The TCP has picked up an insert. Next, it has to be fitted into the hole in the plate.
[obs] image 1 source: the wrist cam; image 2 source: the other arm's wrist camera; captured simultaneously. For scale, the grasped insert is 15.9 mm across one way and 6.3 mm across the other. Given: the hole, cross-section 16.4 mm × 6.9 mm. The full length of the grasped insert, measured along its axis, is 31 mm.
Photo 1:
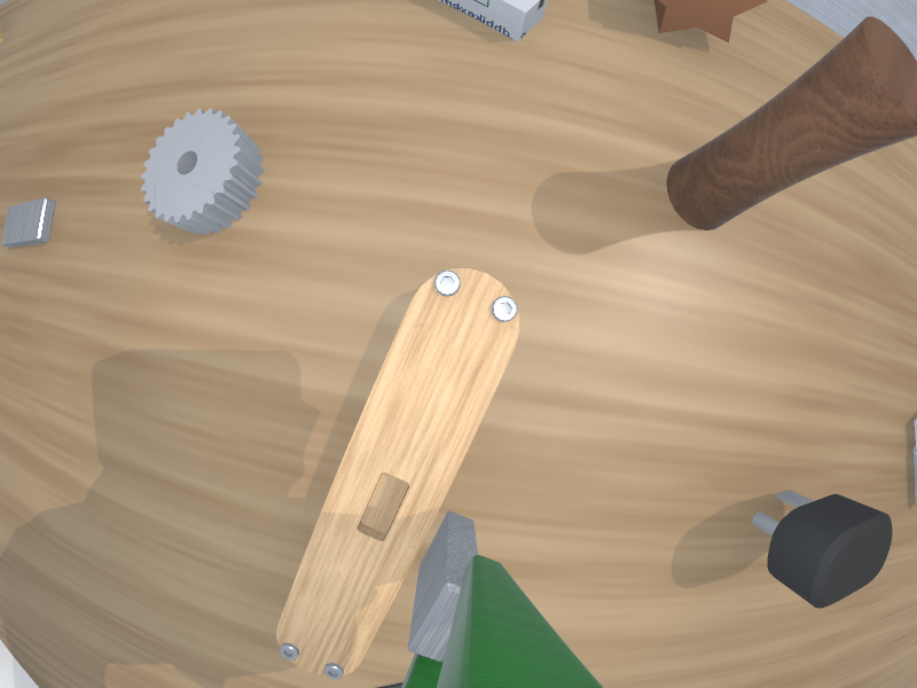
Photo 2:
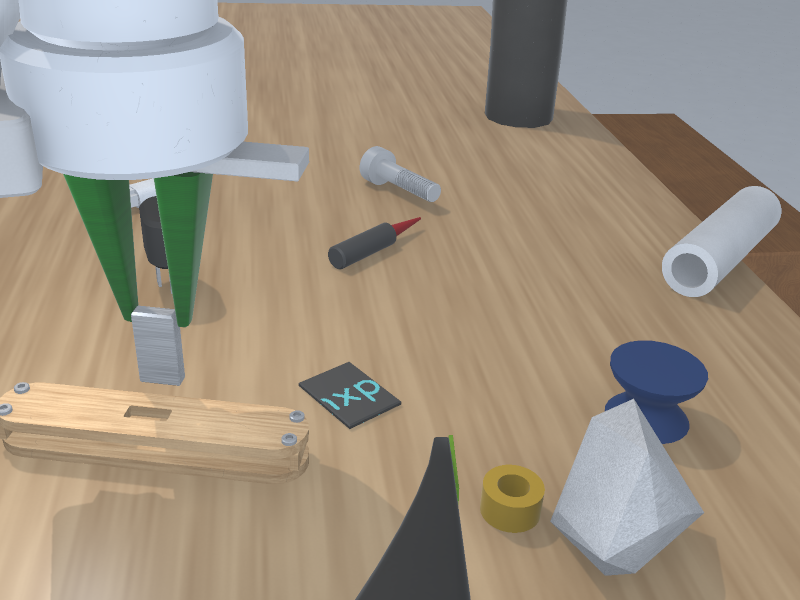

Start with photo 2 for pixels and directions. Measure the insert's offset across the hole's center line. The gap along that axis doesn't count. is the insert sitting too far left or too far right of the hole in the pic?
too far right
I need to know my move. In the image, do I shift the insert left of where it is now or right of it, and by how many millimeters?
Left of it, 6.8 mm
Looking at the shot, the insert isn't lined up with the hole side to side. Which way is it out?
Right
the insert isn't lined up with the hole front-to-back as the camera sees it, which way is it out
back, away from the camera
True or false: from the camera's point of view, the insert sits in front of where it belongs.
False
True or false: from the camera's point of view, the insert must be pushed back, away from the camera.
False
